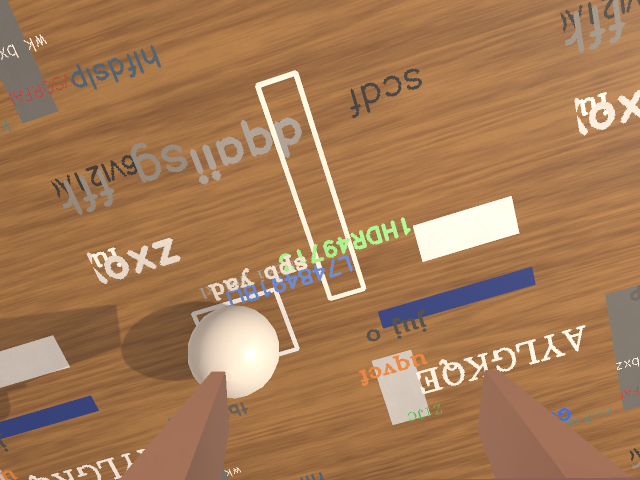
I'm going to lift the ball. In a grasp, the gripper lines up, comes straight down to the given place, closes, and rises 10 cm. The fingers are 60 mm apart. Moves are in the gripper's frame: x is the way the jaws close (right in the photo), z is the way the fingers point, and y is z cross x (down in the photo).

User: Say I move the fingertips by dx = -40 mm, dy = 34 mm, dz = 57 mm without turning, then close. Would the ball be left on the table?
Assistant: Yes

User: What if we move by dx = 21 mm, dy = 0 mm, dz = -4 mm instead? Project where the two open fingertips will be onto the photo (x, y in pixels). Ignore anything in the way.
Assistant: (315, 412) and (575, 410)

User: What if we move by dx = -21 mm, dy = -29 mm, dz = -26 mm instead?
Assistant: (68, 349) and (421, 347)
